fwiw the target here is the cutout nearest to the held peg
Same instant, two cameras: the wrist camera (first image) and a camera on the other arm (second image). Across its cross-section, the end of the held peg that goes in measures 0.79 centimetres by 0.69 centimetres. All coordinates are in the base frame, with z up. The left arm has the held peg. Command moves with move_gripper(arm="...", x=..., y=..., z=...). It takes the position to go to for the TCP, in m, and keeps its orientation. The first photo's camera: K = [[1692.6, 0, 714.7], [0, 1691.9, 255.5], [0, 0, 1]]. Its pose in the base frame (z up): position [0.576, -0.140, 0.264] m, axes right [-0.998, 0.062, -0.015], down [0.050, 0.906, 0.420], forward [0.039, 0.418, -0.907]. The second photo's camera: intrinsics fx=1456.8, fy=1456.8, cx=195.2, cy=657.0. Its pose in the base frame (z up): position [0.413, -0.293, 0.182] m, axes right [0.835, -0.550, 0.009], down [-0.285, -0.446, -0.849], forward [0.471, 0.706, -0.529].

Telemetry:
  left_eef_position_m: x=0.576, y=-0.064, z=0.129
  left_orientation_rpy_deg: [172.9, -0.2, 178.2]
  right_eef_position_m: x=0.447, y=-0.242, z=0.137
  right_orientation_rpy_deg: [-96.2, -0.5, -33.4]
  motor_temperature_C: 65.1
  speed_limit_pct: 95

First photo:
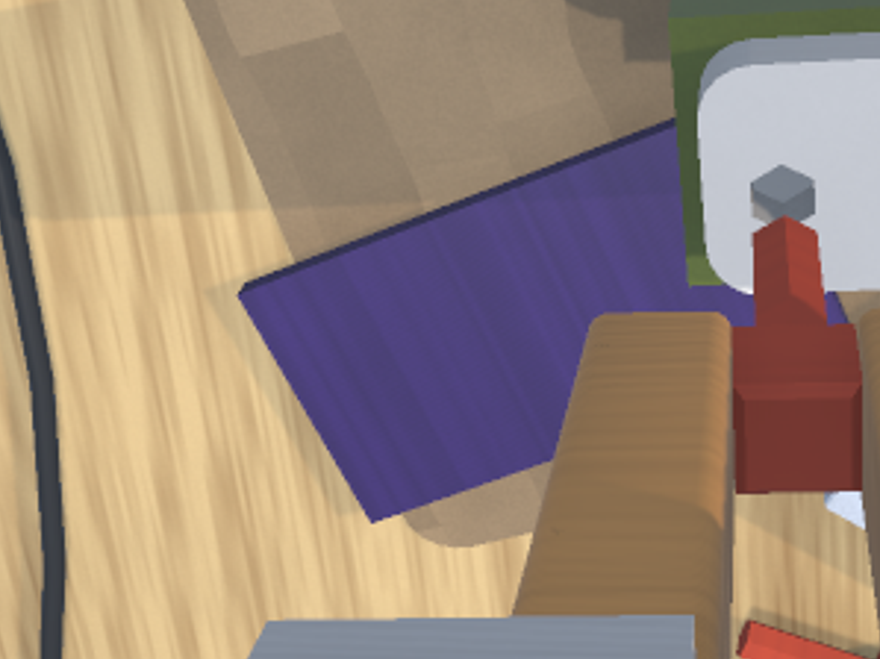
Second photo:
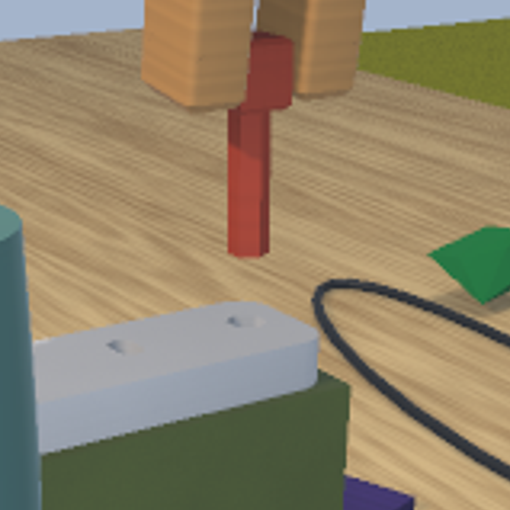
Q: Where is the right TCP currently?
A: x=0.447, y=-0.242, z=0.137

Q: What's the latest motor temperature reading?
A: 65.1 C
